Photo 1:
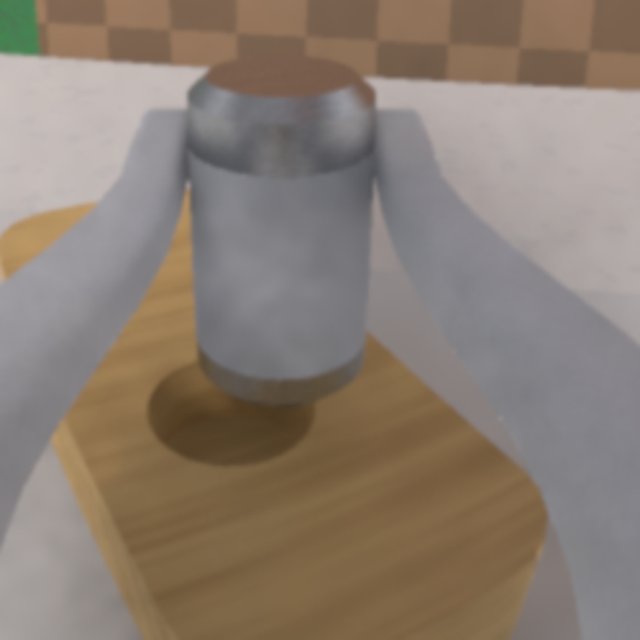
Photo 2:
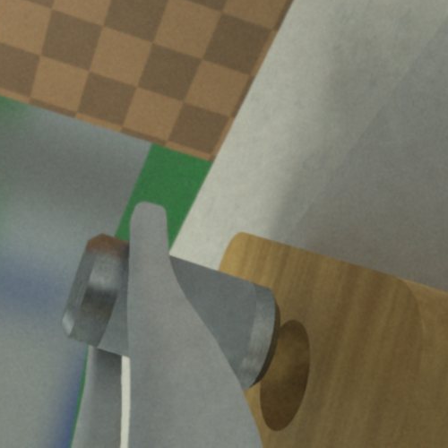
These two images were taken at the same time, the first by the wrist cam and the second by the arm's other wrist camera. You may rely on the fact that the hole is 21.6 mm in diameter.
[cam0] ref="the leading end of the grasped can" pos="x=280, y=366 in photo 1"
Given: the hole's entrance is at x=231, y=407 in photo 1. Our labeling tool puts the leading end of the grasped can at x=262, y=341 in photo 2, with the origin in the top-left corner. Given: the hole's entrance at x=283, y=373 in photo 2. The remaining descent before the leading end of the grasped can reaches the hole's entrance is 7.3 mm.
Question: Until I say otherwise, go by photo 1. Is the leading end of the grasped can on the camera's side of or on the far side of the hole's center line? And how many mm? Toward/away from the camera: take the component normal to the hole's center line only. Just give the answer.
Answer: Camera's side, 1 mm

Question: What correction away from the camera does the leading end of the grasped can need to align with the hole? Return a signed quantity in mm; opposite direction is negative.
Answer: 1

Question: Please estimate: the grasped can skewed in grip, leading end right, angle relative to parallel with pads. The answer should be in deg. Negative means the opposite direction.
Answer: 0

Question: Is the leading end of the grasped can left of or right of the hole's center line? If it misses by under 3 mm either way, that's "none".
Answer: Right

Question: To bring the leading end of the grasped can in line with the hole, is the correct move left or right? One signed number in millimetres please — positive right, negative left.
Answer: -6

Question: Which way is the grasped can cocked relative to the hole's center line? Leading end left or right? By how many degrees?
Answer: 0°

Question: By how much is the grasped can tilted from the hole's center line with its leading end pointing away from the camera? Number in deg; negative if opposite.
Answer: -3

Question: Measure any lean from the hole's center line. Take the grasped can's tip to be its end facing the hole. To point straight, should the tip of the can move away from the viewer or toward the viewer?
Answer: away
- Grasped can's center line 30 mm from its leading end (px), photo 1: x=281, y=140
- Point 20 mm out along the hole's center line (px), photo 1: x=226, y=280
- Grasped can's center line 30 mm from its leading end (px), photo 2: x=112, y=293
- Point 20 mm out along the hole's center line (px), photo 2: x=187, y=347
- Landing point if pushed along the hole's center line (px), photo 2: x=297, y=351
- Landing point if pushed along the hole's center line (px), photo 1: x=280, y=409

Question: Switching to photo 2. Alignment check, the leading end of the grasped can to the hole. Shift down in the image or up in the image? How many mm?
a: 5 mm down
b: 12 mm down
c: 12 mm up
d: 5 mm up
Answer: a

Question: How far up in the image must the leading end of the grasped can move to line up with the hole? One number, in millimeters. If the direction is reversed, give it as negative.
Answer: -5
